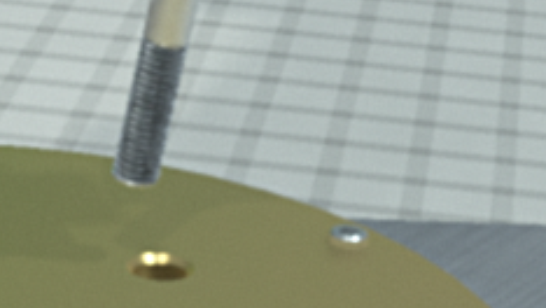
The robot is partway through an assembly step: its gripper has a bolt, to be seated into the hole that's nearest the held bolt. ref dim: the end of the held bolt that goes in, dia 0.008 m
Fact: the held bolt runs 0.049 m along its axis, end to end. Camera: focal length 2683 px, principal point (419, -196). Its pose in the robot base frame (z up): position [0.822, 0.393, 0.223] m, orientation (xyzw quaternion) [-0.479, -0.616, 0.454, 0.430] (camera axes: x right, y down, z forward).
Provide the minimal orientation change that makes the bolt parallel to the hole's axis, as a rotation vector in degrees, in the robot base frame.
[9, -5, 0]
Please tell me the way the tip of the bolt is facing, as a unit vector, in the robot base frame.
[-0.08, -0.16, -0.98]
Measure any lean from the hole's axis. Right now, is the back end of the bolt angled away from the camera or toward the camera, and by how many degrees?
Toward the camera, 6.9 degrees
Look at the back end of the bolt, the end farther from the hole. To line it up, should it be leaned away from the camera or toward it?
Away
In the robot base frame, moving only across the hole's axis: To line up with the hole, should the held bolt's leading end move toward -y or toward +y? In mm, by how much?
5.6 mm +y
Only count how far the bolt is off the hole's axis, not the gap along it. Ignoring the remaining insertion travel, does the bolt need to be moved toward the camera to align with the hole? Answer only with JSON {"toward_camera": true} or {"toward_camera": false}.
{"toward_camera": true}
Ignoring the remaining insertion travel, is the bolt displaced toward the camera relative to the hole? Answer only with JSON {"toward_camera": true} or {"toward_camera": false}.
{"toward_camera": false}
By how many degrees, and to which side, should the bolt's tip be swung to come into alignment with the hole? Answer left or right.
7.5 degrees, right
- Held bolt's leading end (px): (134, 176)
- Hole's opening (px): (160, 267)
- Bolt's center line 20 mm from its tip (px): (159, 69)
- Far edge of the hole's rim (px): (161, 256)
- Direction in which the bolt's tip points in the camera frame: [-0.23, 0.92, 0.32]
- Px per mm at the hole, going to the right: 6.0
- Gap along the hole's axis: 15.2 mm
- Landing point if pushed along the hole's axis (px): (128, 261)
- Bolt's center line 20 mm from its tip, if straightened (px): (143, 61)
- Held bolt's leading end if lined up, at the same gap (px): (167, 181)
